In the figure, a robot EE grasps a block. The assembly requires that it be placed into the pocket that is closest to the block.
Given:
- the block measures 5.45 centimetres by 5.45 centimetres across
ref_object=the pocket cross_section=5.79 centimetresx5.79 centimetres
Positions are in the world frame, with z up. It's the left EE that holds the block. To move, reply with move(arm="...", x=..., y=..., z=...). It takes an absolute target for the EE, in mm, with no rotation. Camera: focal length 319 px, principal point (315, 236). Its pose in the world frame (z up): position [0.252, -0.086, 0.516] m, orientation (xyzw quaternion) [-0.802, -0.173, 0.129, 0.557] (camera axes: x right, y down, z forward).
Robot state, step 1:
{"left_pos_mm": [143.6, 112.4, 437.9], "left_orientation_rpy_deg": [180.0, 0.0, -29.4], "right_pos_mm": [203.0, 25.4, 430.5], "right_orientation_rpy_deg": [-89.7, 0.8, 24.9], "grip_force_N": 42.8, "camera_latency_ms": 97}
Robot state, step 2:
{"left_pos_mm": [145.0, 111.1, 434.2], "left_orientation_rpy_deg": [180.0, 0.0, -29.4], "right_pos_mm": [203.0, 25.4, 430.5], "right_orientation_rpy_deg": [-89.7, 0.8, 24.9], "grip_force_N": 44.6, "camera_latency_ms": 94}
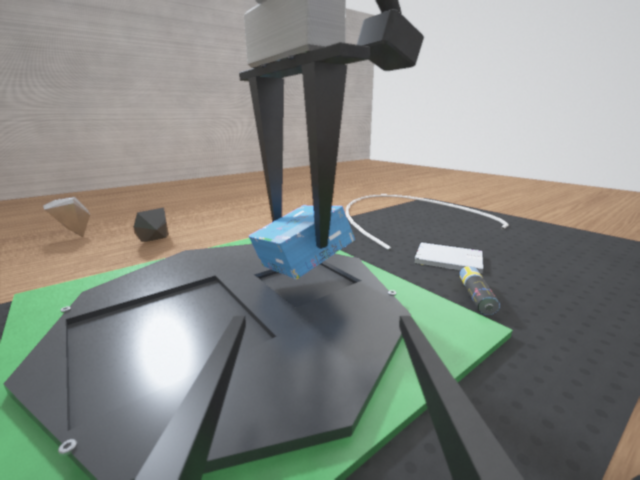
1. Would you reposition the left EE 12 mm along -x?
move(arm="left", x=133.0, y=111.1, z=434.2)
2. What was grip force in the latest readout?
44.6 N
